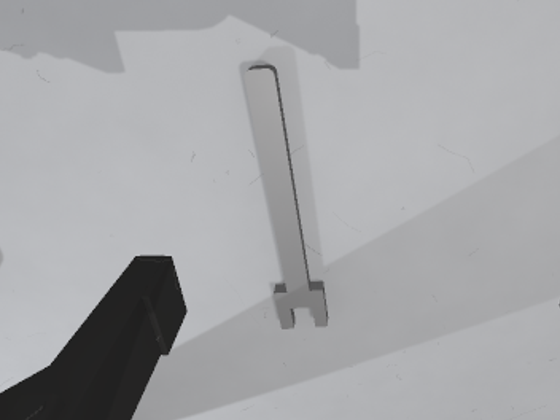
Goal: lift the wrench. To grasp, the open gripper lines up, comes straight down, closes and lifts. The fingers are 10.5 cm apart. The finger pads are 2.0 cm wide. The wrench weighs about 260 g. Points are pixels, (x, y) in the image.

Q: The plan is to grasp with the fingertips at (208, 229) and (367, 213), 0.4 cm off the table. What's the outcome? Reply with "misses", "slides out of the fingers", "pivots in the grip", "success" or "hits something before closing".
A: success
